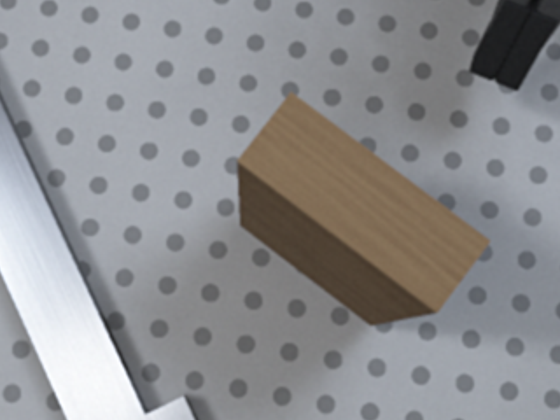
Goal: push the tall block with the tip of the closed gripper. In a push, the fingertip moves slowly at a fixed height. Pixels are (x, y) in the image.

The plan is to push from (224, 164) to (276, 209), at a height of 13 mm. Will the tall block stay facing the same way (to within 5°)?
Yes
